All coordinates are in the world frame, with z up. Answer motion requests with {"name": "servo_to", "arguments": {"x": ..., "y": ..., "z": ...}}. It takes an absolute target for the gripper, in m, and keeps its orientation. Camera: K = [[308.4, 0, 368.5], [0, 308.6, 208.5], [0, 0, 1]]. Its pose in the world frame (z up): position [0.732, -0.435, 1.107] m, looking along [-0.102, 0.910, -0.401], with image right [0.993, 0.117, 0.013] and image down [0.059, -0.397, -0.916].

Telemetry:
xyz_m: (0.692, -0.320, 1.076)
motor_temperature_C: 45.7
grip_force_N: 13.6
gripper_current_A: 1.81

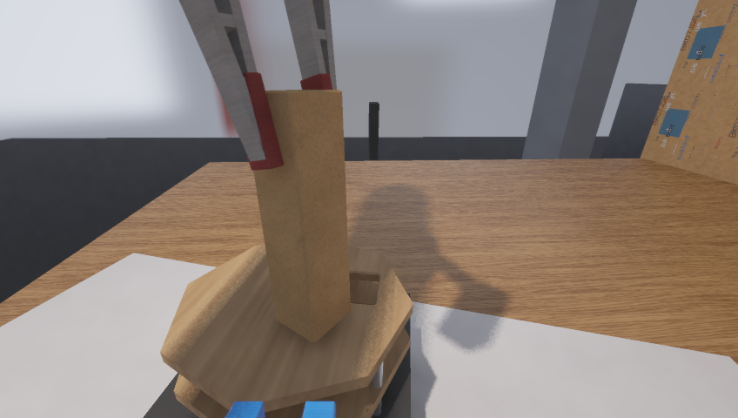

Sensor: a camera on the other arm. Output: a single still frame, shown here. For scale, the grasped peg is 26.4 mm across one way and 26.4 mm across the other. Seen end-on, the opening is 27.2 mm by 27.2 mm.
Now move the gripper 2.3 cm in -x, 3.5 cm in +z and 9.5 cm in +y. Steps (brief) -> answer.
Now at (0.692, -0.320, 1.076)
Move by (-0.023, 0.095, 0.035)
x: 0.692 - 0.023 = 0.669
y: -0.320 + 0.095 = -0.225
z: 1.076 + 0.035 = 1.111
=> {"name": "servo_to", "arguments": {"x": 0.669, "y": -0.225, "z": 1.111}}
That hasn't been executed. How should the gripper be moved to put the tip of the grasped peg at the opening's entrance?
{"name": "servo_to", "arguments": {"x": 0.707, "y": -0.291, "z": 1.073}}
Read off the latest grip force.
13.6 N
